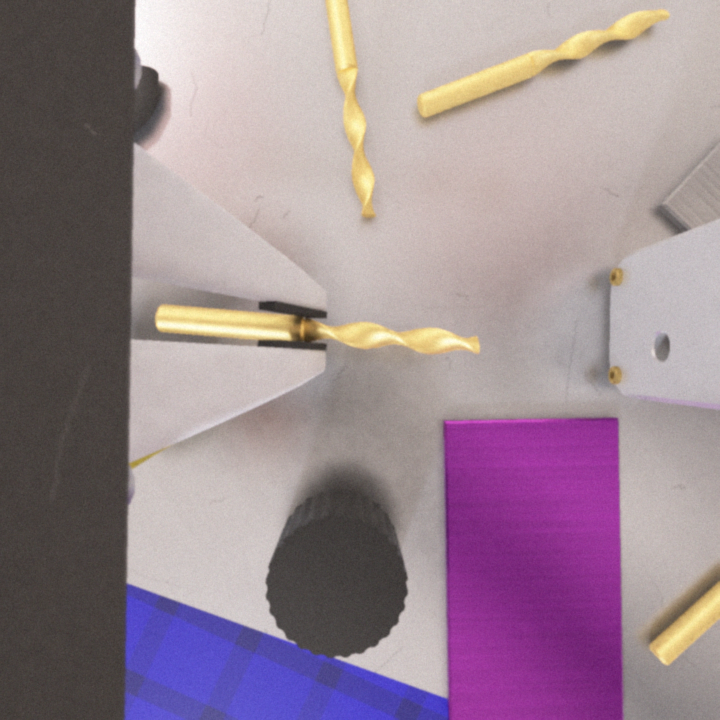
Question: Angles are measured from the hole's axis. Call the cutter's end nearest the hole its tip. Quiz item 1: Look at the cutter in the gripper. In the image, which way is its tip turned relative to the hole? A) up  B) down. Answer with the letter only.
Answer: B
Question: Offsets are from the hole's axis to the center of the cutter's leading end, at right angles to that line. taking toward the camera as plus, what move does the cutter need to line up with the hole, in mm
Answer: -1 mm
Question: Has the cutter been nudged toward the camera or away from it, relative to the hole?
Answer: Toward it
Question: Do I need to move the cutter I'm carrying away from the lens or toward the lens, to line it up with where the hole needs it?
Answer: I need to move it away from the lens.
